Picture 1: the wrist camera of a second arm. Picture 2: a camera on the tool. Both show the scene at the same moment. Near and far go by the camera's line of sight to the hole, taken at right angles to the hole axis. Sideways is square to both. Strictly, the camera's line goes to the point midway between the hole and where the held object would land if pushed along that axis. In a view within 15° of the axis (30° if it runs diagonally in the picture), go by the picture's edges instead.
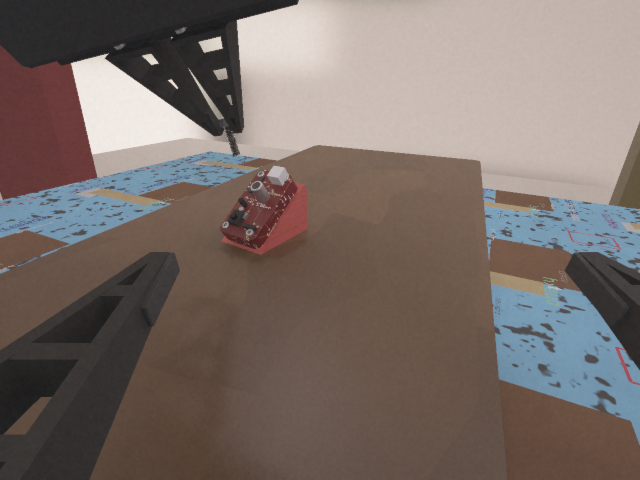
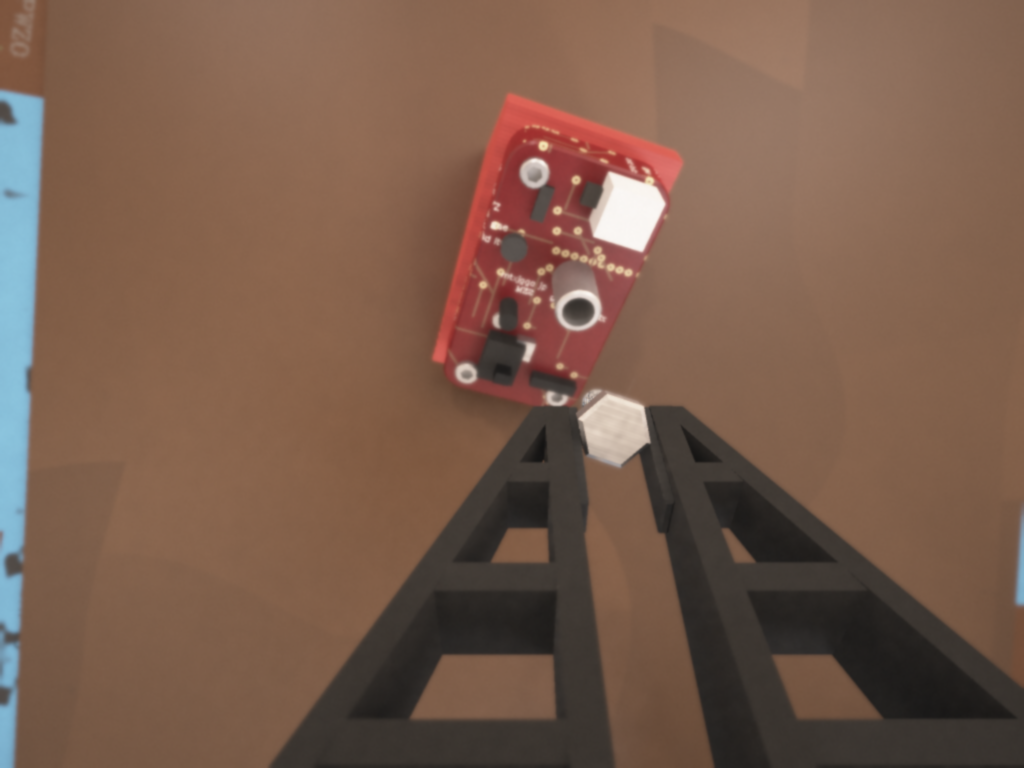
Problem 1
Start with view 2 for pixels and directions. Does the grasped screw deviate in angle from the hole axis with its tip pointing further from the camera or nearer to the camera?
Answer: Further

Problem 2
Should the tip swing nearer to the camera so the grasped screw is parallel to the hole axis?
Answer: Yes

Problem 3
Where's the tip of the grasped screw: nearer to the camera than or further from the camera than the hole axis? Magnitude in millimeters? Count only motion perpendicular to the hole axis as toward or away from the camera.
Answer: 0 mm

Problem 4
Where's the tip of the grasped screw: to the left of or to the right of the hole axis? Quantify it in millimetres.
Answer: 1 mm right
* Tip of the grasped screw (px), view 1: [236, 155]
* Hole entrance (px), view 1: [256, 185]
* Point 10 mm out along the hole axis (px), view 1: [249, 175]
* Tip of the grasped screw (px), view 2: [597, 405]
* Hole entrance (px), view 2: [578, 312]
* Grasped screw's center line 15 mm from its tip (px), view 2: [607, 421]
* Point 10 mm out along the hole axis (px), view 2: [583, 340]
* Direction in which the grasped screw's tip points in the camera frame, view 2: [0.04, -0.11, 0.99]
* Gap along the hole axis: 28 mm
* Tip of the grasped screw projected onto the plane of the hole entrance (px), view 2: [581, 312]
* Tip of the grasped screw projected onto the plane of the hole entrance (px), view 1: [256, 185]

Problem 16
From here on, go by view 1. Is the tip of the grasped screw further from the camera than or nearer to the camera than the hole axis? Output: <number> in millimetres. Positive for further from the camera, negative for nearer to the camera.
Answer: 0
